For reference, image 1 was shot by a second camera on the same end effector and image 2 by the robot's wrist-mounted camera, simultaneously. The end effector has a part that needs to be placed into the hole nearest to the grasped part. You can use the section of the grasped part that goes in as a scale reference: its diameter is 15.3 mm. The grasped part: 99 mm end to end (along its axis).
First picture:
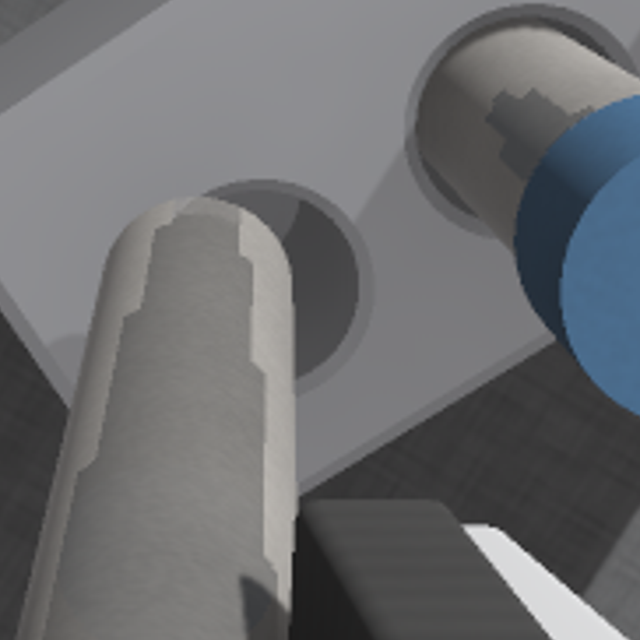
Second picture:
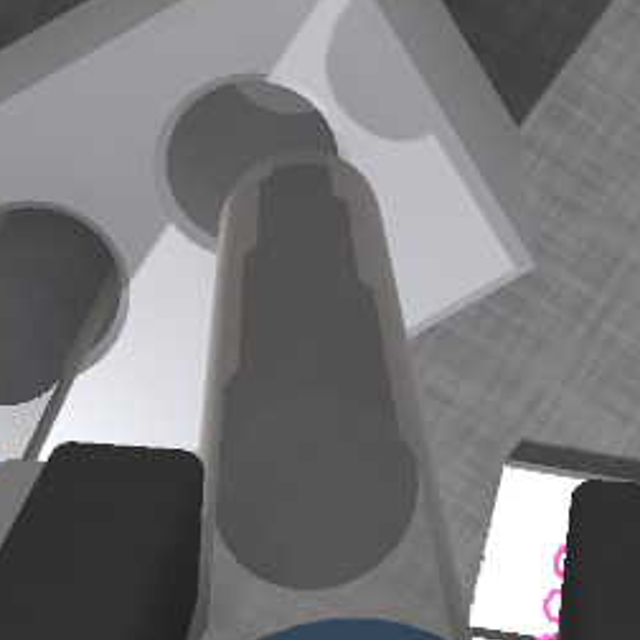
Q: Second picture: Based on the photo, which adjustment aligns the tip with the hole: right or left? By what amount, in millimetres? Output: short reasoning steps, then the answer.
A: Tip at x=301, y=224, hole at x=251, y=167
Gap along the axis ≈ 7.7 mm
Pushed straight in, it lands at x=307, y=195
Its miss has a component of 61.8 px right
Scale that way ≈ 10.02 px/mm
Offset = 61.8 / 10.02 = 6.2 mm
Answer: 6.2 mm left
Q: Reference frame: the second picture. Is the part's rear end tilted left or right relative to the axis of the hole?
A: right
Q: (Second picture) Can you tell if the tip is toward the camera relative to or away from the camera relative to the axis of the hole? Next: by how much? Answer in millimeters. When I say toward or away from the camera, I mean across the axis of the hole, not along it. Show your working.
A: The second picture: tip at x=301, y=224, hole at x=251, y=167
The first picture: tip at x=196, y=285, hole at x=257, y=293
Let g be the gap along the axis, d the offset away from the second picture's camera, and s the offset to the right in the second picture
s ≈ 6.2 mm
In the second picture it looks 3.7 mm out along the axis: 0.35 g + 0.93 d - 0.05 s = 3.7
In the first picture it looks -2.5 mm out along the axis: 0.26 g - 0.79 d - 0.56 s = -2.5
Solving: g = 7.9 mm, d = 1.4 mm
Answer: 1.4 mm away
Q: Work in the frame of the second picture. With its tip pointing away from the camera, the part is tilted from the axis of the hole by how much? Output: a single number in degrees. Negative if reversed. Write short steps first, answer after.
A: If it were straight, the part would be seen about 22° from end-on
It's seen about 18° from end-on
Its rear end leans 22 - 18 = 4° toward the camera, so its tip points away from the camera
Answer: 4
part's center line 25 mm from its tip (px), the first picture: x=185, y=391
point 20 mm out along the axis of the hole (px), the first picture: x=283, y=356
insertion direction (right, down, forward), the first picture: [0.05, -0.30, 0.95]
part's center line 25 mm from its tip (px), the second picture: x=306, y=320
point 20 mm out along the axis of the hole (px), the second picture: x=224, y=245
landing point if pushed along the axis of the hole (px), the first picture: x=189, y=263
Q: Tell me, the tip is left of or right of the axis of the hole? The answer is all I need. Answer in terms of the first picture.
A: left
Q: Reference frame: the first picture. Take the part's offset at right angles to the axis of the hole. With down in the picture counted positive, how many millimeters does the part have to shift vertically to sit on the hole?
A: 2.5 mm
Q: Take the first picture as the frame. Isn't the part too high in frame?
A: Yes
